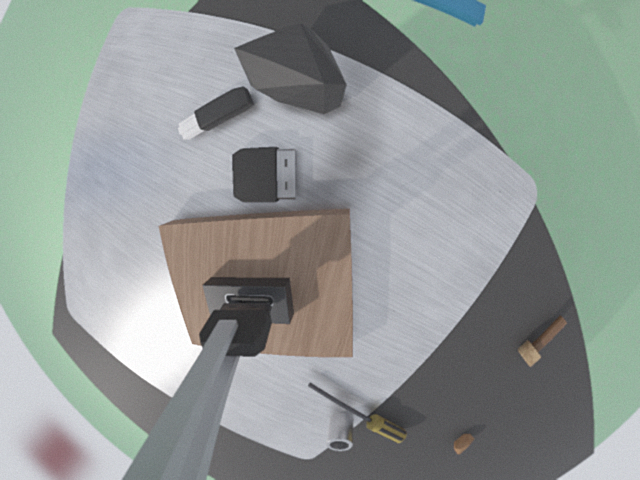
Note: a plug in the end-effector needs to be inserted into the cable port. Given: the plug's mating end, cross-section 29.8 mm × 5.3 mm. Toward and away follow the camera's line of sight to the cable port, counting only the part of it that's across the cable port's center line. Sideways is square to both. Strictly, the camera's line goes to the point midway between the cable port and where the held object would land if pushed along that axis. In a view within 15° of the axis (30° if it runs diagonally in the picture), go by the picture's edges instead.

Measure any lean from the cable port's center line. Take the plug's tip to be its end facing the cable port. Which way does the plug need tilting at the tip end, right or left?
Right
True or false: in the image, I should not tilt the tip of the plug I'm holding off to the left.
True
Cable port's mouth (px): (248, 300)
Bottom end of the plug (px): (246, 306)
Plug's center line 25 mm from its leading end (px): (235, 332)
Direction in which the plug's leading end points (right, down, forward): [0.01, -0.32, 0.95]
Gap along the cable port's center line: 0.005 m
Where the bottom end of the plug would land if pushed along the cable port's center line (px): (249, 302)
